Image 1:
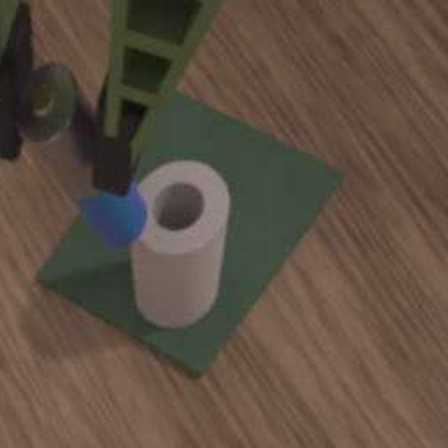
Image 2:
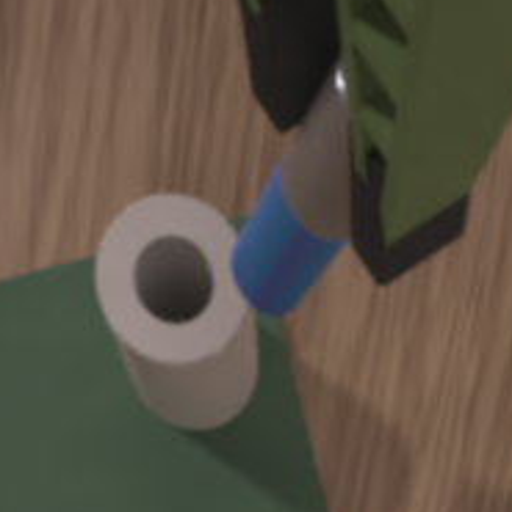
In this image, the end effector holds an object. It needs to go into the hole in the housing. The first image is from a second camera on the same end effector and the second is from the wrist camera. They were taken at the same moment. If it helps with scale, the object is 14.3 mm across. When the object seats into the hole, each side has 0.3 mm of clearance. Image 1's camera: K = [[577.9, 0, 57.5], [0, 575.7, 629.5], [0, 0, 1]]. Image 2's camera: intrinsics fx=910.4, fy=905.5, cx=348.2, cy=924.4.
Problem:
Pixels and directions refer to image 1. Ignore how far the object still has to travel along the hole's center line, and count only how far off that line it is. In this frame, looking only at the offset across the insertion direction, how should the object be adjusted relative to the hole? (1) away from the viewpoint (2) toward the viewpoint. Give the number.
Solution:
1
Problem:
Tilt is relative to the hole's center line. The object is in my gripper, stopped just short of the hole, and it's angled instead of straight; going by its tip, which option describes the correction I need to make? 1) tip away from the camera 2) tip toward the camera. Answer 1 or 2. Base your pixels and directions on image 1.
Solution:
2
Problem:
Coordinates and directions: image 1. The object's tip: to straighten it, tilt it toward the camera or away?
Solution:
Toward, by 13°.
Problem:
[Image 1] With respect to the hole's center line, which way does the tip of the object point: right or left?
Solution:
right
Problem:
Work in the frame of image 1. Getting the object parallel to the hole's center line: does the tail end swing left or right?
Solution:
right
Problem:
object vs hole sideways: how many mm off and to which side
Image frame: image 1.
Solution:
15.6 mm, left
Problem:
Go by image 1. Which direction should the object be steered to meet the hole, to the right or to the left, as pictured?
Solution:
It should be steered to the right.
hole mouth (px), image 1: (178, 206)
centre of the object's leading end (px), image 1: (123, 220)
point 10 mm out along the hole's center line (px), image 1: (178, 178)
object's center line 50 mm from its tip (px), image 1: (44, 102)
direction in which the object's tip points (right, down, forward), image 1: [0.42, -0.16, 0.89]
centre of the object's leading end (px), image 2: (268, 272)
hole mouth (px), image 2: (173, 280)
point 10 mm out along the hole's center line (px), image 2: (166, 252)
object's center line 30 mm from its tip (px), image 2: (332, 175)
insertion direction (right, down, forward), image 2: [-0.07, -0.20, 0.98]
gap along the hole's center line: 9.2 mm
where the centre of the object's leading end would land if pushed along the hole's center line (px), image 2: (269, 297)
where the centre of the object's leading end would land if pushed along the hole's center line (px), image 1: (125, 243)
